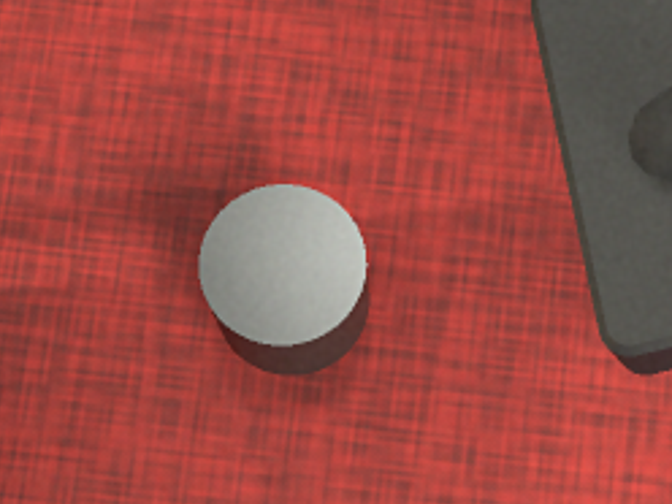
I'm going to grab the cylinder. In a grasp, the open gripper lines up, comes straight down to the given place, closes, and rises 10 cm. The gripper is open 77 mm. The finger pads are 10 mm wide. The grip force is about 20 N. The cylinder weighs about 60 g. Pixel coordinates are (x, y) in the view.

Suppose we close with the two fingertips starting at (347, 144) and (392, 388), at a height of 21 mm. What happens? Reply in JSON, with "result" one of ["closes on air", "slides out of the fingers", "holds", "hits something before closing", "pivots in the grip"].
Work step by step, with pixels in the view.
Way in: clear.
The fingers overlap it by 15 mm from their tips.
They meet a corner or a slope.
That's too steep for friction to hold.
Answer: {"result": "slides out of the fingers"}
